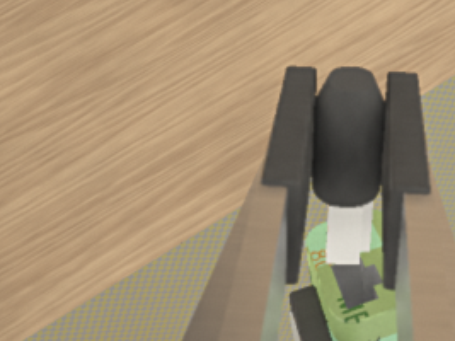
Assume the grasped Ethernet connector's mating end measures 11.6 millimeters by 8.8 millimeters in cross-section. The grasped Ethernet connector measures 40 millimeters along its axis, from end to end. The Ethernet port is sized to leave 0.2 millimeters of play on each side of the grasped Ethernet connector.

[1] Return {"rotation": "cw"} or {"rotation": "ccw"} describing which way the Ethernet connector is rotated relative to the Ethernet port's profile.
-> {"rotation": "cw"}

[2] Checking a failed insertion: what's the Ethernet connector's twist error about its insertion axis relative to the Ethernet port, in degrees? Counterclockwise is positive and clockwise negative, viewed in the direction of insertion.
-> -18°

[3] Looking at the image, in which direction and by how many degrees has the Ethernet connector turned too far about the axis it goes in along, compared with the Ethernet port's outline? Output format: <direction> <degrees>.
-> clockwise 18

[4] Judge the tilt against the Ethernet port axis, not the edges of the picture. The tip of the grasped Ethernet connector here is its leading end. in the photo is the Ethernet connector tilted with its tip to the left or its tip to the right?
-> left

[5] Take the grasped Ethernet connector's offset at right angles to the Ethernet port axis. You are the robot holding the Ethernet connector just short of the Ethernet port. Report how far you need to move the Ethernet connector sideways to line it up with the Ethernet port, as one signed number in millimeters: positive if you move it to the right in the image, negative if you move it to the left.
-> +1.6 mm
